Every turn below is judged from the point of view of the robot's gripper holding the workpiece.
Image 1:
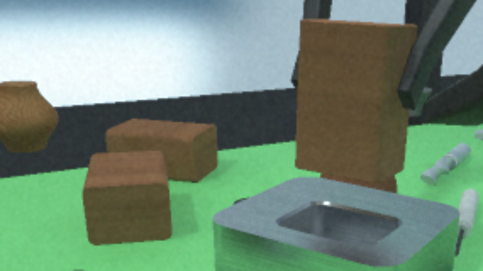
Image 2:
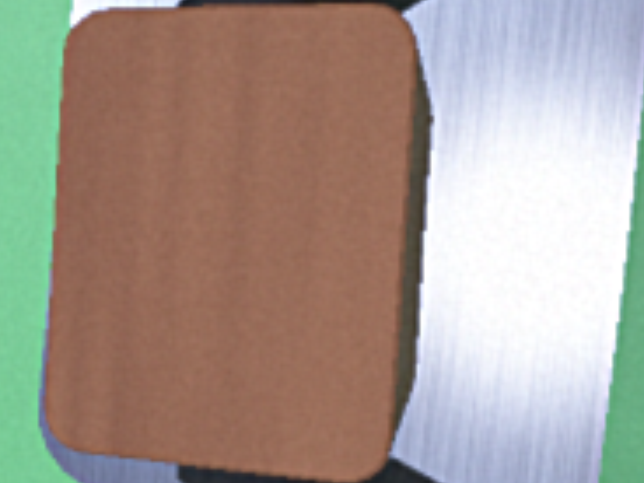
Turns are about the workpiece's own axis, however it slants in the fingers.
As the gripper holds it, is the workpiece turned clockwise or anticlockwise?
clockwise
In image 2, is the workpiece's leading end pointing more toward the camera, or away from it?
away
